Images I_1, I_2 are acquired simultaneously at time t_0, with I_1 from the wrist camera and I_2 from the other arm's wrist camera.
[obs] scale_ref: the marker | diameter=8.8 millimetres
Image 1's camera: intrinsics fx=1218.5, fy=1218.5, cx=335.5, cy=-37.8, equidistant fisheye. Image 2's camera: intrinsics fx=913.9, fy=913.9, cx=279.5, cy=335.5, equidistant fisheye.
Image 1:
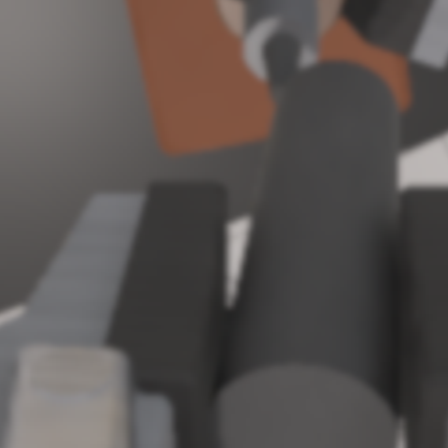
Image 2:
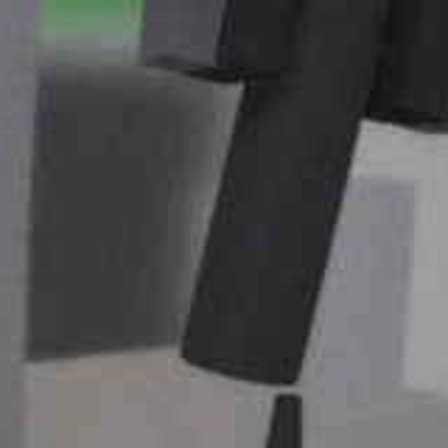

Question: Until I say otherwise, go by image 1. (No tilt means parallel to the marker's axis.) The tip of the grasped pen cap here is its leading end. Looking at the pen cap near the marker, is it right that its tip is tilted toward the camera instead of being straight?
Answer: No
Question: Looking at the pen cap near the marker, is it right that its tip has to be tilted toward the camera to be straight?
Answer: Yes
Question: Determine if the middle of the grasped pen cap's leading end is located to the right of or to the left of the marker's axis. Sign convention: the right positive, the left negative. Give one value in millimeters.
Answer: +5.1
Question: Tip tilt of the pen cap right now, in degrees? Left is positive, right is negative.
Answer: -5.5°
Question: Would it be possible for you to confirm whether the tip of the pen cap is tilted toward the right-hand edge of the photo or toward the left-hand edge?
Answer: It is tilted toward the right-hand edge.
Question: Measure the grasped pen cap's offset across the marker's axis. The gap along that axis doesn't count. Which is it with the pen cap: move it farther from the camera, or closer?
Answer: Move it closer to the camera, 1.7 mm.
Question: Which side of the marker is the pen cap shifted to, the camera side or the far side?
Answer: The far side, 1.7 mm.
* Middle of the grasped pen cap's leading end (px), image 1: [336, 115]
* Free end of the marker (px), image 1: [283, 94]
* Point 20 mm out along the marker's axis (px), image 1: [287, 213]
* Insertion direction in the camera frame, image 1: [-0.05, -0.41, 0.91]
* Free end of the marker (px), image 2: [289, 394]
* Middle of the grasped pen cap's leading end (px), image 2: [238, 370]
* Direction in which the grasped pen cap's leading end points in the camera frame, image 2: [-0.24, 0.97, 0.09]
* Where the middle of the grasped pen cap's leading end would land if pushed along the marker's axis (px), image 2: [236, 390]
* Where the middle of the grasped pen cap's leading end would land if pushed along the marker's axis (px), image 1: [335, 105]
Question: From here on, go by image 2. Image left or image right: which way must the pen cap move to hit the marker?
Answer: Image right
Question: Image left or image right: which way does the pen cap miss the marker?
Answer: Image left
